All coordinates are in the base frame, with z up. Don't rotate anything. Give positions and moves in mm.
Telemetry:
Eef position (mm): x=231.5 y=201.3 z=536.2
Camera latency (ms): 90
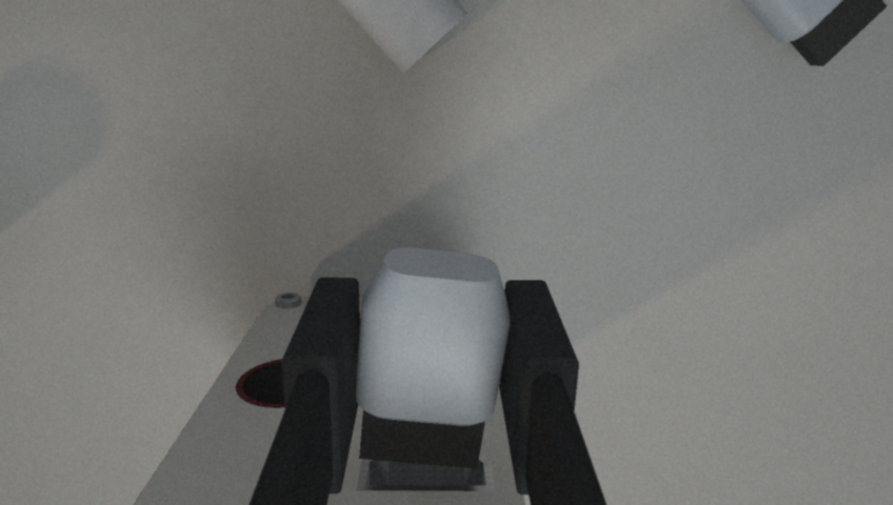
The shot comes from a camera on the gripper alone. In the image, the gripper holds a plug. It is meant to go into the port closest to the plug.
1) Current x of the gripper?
231.5
